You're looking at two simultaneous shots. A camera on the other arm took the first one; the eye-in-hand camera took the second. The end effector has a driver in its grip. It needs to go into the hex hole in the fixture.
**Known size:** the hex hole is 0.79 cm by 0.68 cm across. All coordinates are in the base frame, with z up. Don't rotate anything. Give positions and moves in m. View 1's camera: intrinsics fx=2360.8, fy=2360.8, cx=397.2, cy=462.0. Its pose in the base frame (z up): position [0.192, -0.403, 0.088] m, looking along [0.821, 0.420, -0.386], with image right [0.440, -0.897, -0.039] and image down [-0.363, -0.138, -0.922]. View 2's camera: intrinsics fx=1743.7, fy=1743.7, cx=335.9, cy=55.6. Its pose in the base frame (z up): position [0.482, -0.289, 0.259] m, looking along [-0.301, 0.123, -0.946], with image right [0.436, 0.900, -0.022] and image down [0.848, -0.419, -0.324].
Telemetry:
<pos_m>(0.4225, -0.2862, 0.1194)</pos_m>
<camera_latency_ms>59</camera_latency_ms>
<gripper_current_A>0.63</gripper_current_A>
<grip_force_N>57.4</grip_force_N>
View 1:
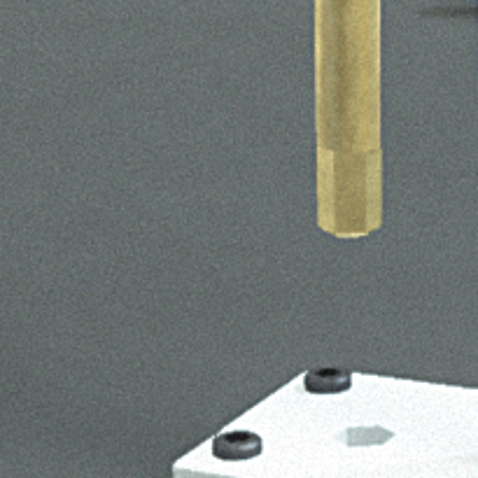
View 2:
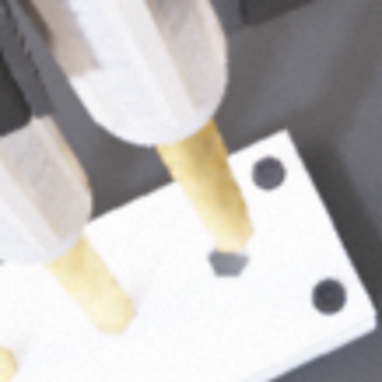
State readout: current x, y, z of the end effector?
(0.4225, -0.2862, 0.1194)
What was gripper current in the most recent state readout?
0.63 A
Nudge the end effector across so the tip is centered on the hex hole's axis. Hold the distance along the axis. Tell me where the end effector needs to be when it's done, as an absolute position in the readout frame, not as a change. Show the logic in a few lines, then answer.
Now at (0.4225, -0.2862, 0.1194)
Move by (-0.0023, -0.0018, 0.0000)
x: 0.4225 - 0.0023 = 0.4202
y: -0.2862 - 0.0018 = -0.2880
z: 0.1194 + 0.0000 = 0.1194
=> (0.4202, -0.2880, 0.1194)
